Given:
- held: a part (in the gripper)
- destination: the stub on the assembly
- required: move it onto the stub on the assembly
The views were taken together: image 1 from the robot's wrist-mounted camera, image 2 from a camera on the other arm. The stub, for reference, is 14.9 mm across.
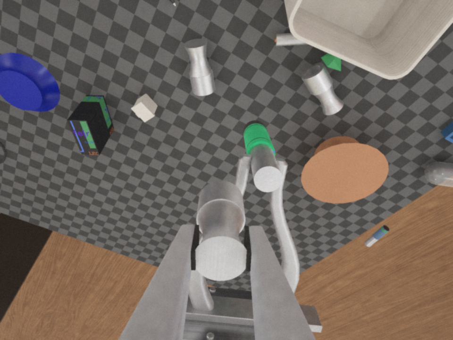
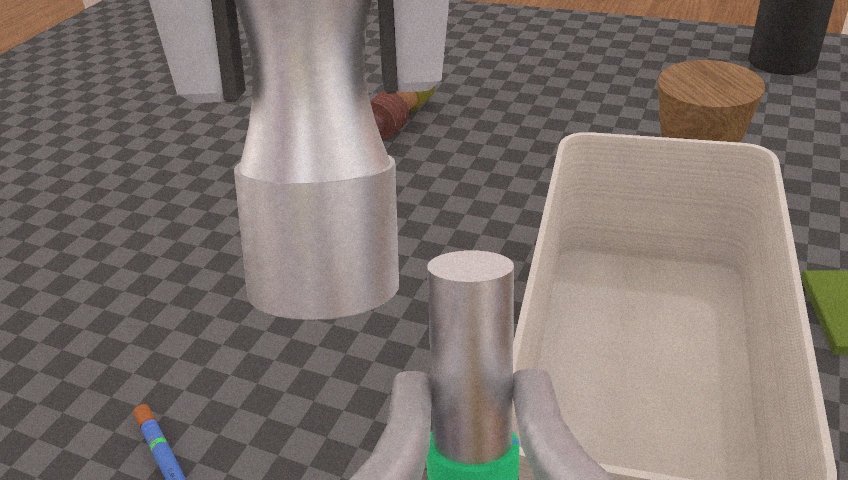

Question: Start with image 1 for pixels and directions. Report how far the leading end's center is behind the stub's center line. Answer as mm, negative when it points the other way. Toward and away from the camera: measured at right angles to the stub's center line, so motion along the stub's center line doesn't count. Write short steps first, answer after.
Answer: Image 1: leading end at (220, 199), stub at (268, 179)
Image 2: leading end at (324, 289), stub at (470, 265)
Let g be the gap along the axis, d the offset away from image 1's camera, and s the offset to the right in image 1
s ≈ -26.0 mm
In image 1 it looks 3.8 mm out along the axis: 0.45 g + 0.88 d + 0.15 s = 3.8
In image 2 it looks -3.4 mm out along the axis: 0.93 g - 0.35 d + 0.1 s = -3.4
Solving: g = 2.0 mm, d = 7.7 mm
=> 7.7
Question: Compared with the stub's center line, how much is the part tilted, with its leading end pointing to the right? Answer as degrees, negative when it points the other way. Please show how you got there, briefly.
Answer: Leading end at (220, 199)
30 mm back along its center line: (220, 233)
If it were straight, that would be at (220, 233)
The difference has a component of 0.9 px to the right
At about 2.24 px/mm, that's 0.9 / 2.24 = 0.4 mm
Its back end leans asin(0.4 / 30) = 1° that way, so its leading end points to the left
=> -1
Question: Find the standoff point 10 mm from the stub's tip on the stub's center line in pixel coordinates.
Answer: (270, 188)
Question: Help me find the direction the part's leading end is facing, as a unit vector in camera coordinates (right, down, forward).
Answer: [-0.02, -0.40, 0.91]
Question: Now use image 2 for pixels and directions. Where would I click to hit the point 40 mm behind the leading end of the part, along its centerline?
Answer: (305, 19)
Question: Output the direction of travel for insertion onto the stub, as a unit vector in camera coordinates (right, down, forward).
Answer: [0.03, 0.94, 0.33]
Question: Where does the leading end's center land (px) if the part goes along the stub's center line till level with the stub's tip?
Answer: (325, 301)
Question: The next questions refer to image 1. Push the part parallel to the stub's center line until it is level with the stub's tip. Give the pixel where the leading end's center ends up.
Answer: (220, 198)
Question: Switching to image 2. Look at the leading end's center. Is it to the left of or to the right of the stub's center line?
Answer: Left
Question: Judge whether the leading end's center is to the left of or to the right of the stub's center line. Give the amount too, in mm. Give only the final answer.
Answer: Left, 24.0 mm
